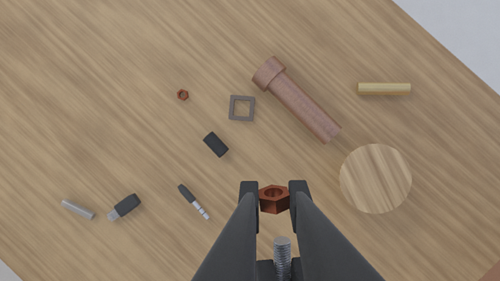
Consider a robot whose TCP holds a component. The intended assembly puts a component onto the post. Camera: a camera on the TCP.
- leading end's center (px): (274, 206)
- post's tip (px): (282, 240)
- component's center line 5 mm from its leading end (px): (273, 196)
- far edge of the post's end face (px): (281, 235)
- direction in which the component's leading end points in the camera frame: [0.09, 0.92, 0.38]
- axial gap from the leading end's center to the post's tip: 1.64 cm
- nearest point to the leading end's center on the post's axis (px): (281, 206)
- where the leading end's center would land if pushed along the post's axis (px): (275, 239)
